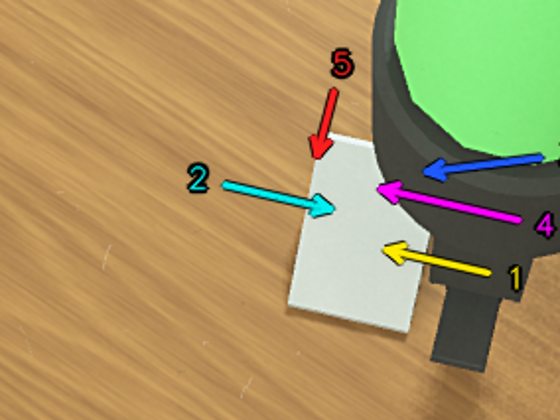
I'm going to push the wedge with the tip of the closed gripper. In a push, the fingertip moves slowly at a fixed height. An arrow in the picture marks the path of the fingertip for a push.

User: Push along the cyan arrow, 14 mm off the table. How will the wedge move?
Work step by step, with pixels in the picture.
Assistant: The push goes from [225, 185] to [330, 208].
In the picture, it goes mostly right.
The center of mass is at [370, 219].
The push's line passes through the center of mass.
Pushing right, through the center of mass, slides it with almost no turn.
Answer: It slides along with almost no turn.
